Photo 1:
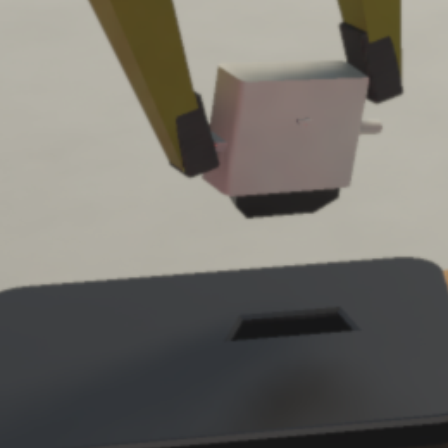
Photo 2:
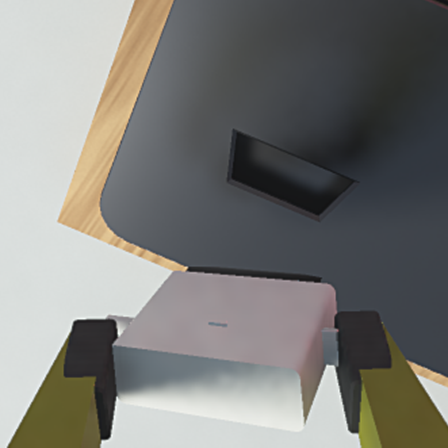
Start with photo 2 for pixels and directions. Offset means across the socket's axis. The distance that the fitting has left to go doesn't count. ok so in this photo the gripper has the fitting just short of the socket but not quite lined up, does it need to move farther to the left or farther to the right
farther to the right
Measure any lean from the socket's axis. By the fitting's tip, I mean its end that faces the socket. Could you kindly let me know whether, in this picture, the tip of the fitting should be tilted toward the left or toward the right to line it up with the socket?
The tip should be tilted toward the left.
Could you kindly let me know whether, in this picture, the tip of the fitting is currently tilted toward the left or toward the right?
The tip is tilted toward the right.
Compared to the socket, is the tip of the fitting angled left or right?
Right.
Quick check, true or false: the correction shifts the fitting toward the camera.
True
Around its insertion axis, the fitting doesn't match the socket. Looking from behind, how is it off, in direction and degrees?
Counter-clockwise by 29°
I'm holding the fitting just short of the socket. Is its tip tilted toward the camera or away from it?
Away from the camera.
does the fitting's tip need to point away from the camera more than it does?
no
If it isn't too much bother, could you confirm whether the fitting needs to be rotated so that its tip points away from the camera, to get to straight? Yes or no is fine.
No
